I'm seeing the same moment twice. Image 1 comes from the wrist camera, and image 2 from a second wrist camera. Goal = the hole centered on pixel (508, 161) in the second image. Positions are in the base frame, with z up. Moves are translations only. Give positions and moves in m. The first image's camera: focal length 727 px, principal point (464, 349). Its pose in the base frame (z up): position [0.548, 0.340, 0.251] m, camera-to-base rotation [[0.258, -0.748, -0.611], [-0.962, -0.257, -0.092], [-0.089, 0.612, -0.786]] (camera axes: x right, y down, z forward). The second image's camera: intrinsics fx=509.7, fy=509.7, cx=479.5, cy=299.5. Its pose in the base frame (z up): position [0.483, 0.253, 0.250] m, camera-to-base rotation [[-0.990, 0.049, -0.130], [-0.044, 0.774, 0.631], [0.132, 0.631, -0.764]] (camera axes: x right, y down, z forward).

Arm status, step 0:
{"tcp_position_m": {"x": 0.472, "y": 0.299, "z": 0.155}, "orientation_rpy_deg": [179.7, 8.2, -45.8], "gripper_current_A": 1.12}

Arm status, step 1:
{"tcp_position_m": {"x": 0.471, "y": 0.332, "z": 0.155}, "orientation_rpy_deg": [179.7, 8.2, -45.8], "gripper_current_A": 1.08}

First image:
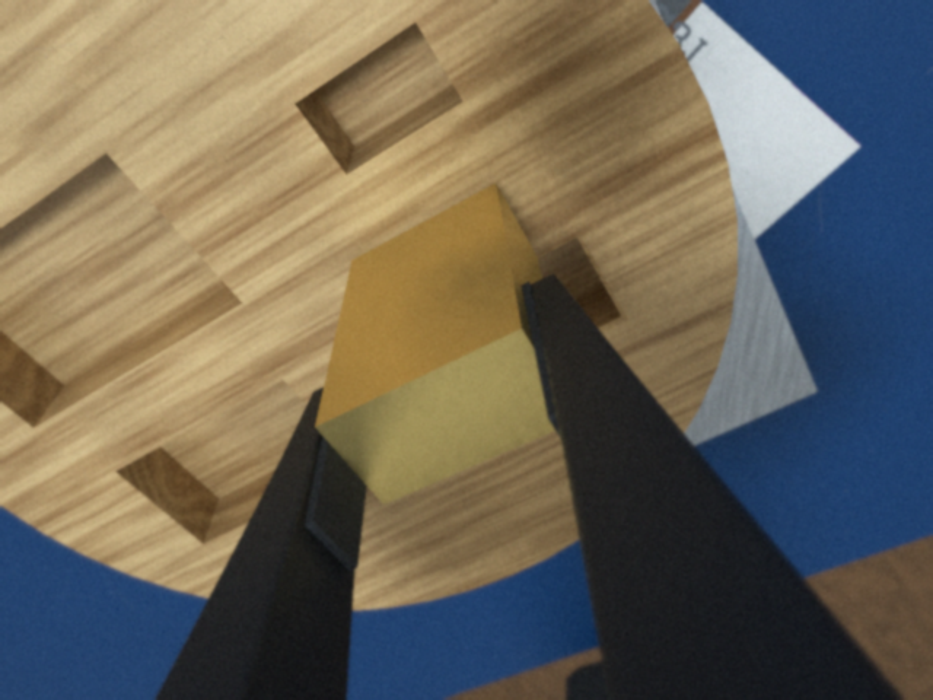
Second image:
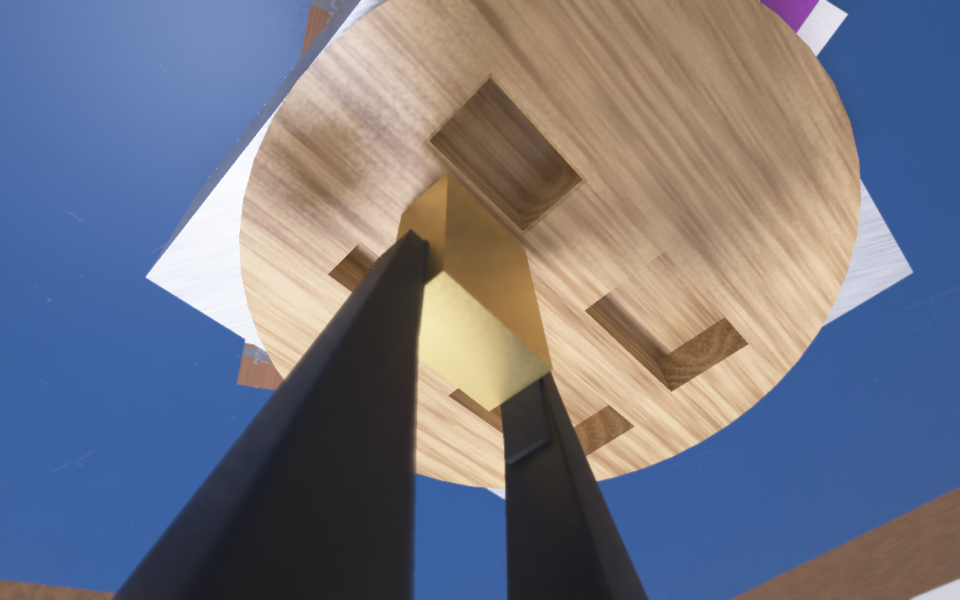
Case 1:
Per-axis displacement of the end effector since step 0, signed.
{"x": -0.001, "y": 0.033, "z": 0.000}
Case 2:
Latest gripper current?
1.08 A
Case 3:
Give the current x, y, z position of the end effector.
{"x": 0.471, "y": 0.332, "z": 0.155}
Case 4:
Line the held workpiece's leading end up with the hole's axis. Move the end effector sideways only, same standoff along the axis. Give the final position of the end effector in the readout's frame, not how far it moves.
{"x": 0.459, "y": 0.311, "z": 0.154}
